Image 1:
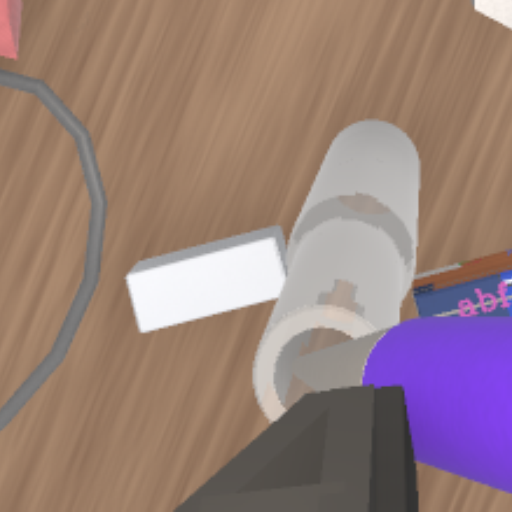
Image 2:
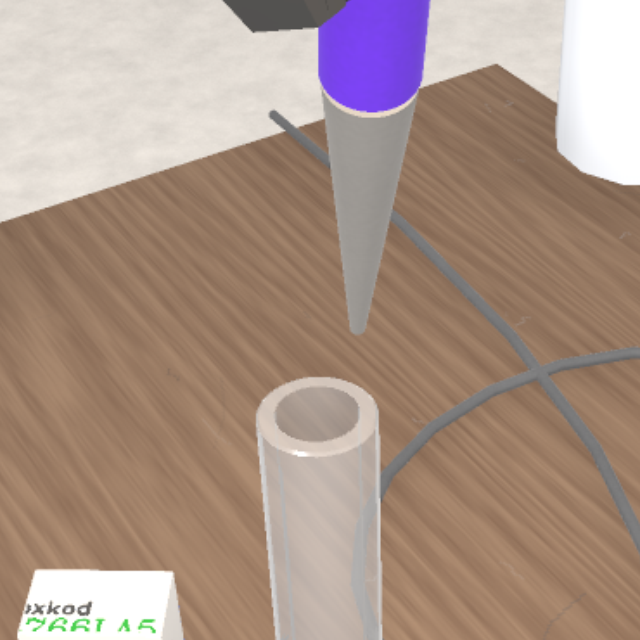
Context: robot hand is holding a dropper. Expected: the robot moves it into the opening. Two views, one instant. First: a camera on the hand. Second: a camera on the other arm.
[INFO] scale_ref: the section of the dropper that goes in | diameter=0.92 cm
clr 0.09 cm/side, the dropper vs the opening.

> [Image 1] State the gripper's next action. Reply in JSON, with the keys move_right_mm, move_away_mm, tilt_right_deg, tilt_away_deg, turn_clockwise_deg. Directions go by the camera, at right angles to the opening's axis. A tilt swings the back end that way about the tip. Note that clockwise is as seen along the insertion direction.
{"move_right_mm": 2.7, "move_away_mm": 5.5, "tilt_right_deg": -12, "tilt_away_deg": 19, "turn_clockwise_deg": 0}
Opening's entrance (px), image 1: [323, 377]
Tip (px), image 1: [299, 366]
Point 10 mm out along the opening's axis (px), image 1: [315, 408]
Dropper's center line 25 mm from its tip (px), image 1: [358, 376]
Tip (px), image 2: [357, 328]
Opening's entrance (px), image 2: [317, 413]
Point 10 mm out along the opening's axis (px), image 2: [314, 352]
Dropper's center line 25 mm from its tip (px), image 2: [363, 205]
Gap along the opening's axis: 15.5 mm
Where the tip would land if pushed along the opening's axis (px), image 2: [360, 425]
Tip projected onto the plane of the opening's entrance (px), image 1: [312, 323]
